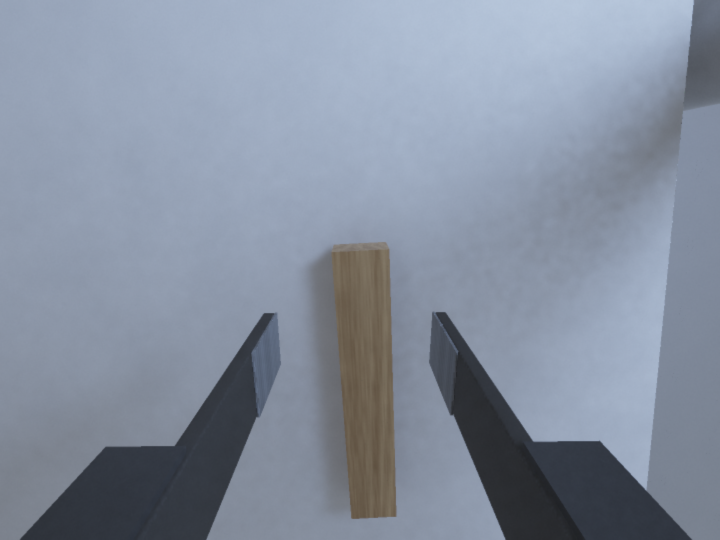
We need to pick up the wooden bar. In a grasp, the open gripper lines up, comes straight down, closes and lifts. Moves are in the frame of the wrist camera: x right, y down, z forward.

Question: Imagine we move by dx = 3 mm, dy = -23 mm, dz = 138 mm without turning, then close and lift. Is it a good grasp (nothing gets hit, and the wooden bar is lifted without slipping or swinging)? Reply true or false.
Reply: true

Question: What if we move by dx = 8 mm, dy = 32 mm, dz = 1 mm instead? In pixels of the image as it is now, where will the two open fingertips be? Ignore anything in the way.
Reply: [301, 422] and [451, 421]

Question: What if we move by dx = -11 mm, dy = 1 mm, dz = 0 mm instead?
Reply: [251, 340] and [402, 339]
